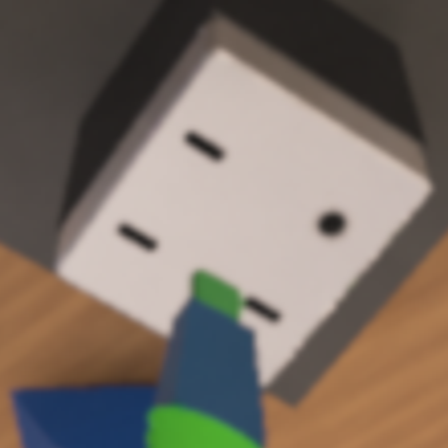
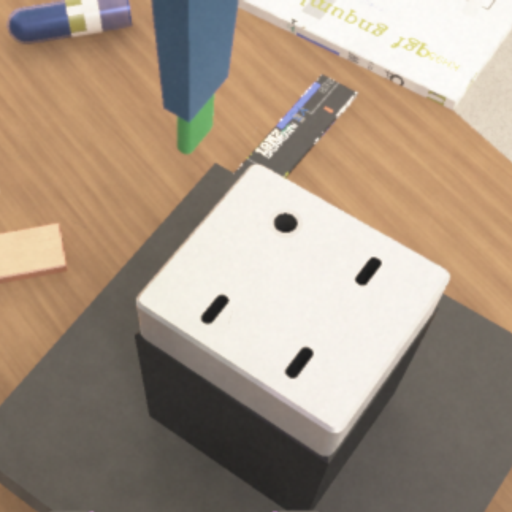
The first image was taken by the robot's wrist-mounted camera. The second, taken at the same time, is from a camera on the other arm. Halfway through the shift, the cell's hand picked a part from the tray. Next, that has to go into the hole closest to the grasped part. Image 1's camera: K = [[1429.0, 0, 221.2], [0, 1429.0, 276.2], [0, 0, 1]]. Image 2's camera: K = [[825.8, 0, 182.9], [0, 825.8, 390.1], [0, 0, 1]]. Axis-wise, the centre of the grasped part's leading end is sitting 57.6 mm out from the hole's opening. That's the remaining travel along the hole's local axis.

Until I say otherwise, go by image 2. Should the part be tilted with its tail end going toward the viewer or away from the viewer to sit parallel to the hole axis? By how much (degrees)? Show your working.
Tip at x=195, y=137
20 mm back along its center line: x=196, y=51
If it were straight, that would be at x=192, y=49
The difference has a component of 2.2 px toward the viewer
At about 4.88 px/mm, that's 2.2 / 4.88 = 0.5 mm
Its tail end leans asin(0.5 / 20) = 1° that way, so its tip points away from the viewer
Answer: 1° away
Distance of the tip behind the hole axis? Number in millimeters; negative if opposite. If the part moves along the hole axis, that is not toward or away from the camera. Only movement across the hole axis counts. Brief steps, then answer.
Image 2: tip at x=195, y=137, hole at x=214, y=309
Image 1: tip at x=215, y=284, hole at x=204, y=146
Let g be the gap along the axis, d the offset away from image 2's camera, and s the offset to the right in image 2
s ≈ -3.8 mm
In image 2 it looks 30.3 mm out along the axis: 0.48 g + 0.87 d + 0.02 s = 30.3
In image 1 it looks 2.4 mm across the axis (right is positive): 1.0 d + 0.08 s = 2.4
Solving: g = 58.4 mm, d = 2.7 mm
Answer: 2.7
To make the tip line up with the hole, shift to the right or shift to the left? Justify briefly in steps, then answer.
Tip at x=195, y=137, hole at x=214, y=309
Gap along the axis ≈ 57.6 mm
Pushed straight in, it lands at x=199, y=299
Its miss has a component of 15.7 px to the left
Scale that way ≈ 4.17 px/mm
Offset = 15.7 / 4.17 = 3.8 mm
Answer: Right
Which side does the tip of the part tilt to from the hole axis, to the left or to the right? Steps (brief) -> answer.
Tip at x=195, y=137
20 mm back along its center line: x=196, y=51
If it were straight, that would be at x=192, y=49
The difference has a component of 4.0 px to the right
At about 6.48 px/mm, that's 4.0 / 6.48 = 0.6 mm
Its tail end leans asin(0.6 / 20) = 2° that way, so its tip points to the left
Answer: Left
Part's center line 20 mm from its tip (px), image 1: x=212, y=359
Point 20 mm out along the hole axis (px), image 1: x=203, y=194
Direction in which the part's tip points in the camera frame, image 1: [0.02, -0.54, 0.84]
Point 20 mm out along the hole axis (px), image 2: x=215, y=264
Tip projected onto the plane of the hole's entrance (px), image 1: x=217, y=127
